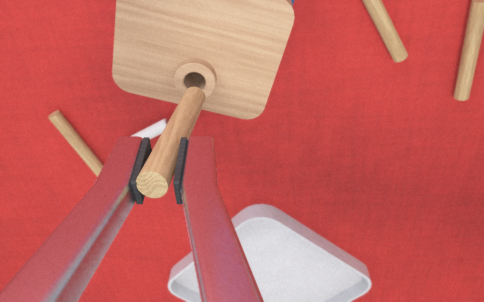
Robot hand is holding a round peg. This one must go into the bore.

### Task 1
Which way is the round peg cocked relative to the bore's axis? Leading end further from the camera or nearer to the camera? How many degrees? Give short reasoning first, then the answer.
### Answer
If it were straight, the round peg would be seen about 31° from end-on
It's seen about 25° from end-on
Its rear end leans 31 - 25 = 6° nearer to the camera, so its leading end points further from the camera
=> 6 degrees further
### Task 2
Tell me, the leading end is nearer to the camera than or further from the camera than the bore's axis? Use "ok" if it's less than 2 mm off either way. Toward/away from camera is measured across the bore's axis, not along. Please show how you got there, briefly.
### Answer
Leading end at (194, 96), bore at (194, 82)
Gap along the axis ≈ 12.1 mm
Pushed straight in, it lands at (198, 82)
Its miss has a component of 1.5 px nearer to the camera
Scale that way ≈ 2.13 px/mm
Offset = 1.5 / 2.13 = 0.7 mm
=> ok
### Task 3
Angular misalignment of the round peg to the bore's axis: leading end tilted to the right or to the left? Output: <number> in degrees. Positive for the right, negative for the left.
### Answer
5
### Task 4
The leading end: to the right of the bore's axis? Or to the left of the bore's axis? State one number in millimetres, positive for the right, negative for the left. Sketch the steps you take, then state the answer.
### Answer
Leading end at (194, 96), bore at (194, 82)
Gap along the axis ≈ 12.1 mm
Pushed straight in, it lands at (198, 82)
Its miss has a component of 3.6 px to the right
Scale that way ≈ 2.44 px/mm
Offset = 3.6 / 2.44 = 1.5 mm
=> 1.5
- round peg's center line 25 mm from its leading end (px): (181, 125)
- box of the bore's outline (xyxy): [183, 72, 205, 92]
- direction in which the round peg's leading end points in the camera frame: [0.08, -0.50, 0.86]
